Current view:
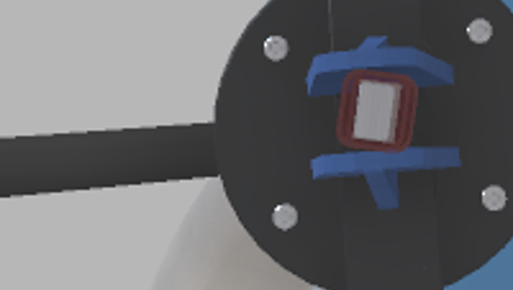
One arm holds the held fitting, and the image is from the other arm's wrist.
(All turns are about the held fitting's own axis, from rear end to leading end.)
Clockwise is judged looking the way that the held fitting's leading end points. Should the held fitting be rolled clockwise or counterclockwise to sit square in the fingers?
Clockwise
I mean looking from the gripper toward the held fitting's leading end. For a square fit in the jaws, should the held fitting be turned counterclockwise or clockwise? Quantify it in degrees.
Clockwise, 12°
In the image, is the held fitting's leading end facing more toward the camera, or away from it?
Toward
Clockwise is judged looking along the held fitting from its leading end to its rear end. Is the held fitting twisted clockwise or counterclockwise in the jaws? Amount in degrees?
Clockwise, 12°
